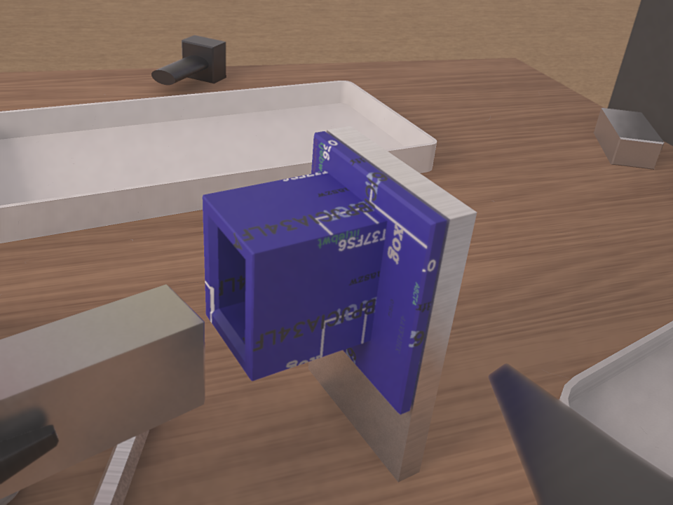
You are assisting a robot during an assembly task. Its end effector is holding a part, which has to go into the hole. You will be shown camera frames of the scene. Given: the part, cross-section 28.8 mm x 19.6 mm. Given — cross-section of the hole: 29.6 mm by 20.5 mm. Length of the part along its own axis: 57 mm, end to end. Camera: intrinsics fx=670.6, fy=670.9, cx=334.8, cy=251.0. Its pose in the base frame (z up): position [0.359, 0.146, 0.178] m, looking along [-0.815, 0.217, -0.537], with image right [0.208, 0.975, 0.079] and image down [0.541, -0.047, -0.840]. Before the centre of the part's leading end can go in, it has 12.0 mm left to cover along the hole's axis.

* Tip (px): (188, 343)
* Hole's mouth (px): (226, 288)
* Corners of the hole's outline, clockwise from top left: (210, 224), (242, 262), (241, 351), (212, 310)
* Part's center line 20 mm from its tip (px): (118, 371)
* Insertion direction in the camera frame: [0.85, -0.22, 0.47]
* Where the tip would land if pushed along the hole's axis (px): (228, 331)
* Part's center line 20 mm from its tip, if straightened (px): (114, 365)

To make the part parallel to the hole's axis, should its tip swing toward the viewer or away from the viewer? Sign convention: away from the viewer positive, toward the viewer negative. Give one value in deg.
-8

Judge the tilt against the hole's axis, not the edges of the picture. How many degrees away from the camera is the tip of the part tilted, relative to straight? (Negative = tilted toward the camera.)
8°

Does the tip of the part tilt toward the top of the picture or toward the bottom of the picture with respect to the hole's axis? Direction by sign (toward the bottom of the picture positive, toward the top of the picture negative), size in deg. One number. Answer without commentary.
-5

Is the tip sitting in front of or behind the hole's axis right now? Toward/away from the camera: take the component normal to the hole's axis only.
Behind

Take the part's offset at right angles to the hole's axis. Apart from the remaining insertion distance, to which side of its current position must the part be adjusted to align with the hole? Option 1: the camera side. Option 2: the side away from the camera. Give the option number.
1

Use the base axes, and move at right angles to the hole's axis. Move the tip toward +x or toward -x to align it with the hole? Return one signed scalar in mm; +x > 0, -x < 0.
-1.2

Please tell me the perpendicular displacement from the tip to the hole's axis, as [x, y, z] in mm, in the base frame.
[-1.2, -0.4, 14.2]

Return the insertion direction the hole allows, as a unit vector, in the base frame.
[-0.33, 0.94, 0.00]
